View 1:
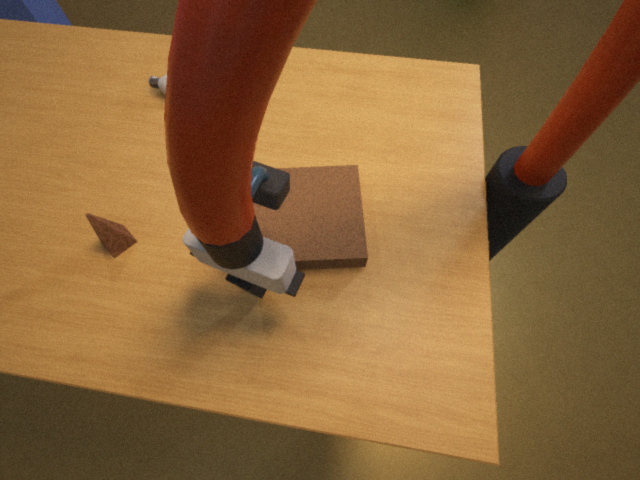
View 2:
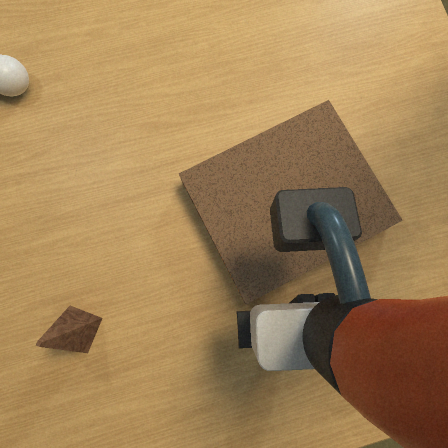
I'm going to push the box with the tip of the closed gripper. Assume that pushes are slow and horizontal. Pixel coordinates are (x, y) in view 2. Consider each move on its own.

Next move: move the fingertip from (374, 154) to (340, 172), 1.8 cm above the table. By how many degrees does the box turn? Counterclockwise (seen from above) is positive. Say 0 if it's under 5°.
0

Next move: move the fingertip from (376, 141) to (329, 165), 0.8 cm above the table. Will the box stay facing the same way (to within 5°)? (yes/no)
yes

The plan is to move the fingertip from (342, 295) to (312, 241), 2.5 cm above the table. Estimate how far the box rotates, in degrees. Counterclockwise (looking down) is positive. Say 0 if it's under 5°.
0

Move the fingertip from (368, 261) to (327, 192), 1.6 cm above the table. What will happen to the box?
It slides, and turns counterclockwise by about 25° (seen from above).

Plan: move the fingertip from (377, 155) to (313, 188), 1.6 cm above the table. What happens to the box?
It slides along with almost no turn.

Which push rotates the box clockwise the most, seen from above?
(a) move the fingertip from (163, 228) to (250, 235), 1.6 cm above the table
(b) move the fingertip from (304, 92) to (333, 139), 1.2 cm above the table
(b)

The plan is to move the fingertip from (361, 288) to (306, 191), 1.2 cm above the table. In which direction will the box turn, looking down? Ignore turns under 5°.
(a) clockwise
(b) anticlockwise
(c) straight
b

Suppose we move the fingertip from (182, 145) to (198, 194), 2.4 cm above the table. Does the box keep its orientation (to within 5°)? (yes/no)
no

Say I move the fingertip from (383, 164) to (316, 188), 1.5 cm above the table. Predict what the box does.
It slides along with almost no turn.
